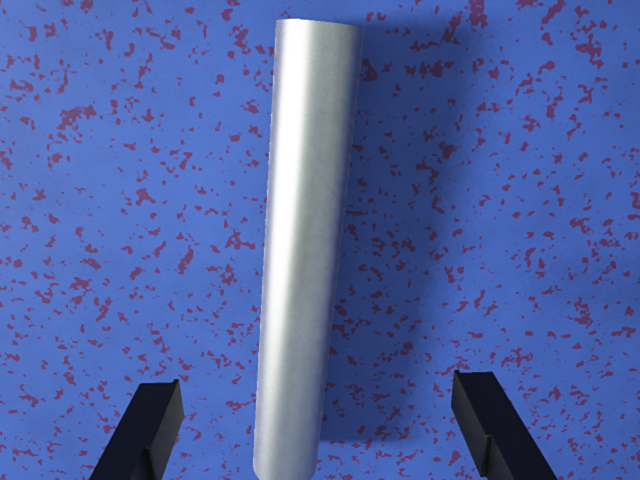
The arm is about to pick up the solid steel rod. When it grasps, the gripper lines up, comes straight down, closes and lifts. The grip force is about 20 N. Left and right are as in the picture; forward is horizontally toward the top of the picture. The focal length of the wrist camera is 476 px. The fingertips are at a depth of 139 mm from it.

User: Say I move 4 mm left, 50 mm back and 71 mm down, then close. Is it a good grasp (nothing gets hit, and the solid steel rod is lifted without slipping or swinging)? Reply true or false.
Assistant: false

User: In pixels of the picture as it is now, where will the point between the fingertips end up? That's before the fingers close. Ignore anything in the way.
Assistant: [306, 384]

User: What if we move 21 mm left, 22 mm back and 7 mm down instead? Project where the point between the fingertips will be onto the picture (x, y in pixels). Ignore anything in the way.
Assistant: [251, 437]

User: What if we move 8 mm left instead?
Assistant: [288, 392]

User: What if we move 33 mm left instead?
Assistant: [204, 394]

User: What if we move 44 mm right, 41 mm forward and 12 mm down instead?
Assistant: [469, 246]
